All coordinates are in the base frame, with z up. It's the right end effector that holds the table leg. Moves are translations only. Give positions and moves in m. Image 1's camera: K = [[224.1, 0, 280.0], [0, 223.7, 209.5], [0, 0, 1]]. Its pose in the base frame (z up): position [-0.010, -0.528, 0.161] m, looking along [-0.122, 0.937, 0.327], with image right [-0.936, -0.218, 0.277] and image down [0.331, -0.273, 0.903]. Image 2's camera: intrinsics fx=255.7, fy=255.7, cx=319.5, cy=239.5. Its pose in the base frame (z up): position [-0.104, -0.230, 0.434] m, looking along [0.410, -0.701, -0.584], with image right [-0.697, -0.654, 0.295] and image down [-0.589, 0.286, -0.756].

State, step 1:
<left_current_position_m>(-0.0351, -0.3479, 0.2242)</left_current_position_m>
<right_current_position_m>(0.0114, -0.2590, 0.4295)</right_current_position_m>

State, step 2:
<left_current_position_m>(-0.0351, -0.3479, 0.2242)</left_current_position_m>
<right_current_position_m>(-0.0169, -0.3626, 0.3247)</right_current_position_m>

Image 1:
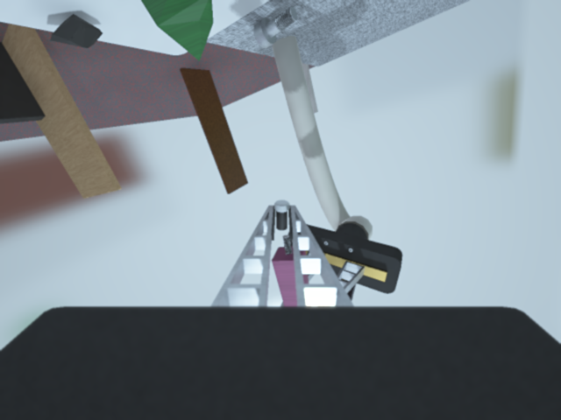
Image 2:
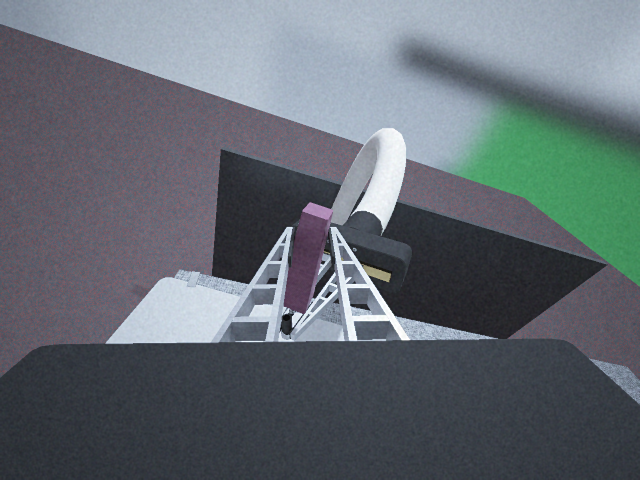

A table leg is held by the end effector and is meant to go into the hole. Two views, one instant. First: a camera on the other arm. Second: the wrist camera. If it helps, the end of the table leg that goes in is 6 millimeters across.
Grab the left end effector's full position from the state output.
(-0.0351, -0.3479, 0.2242)

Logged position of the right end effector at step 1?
(0.0114, -0.2590, 0.4295)

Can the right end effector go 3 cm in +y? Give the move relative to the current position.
(0.0000, 0.0300, 0.0000)
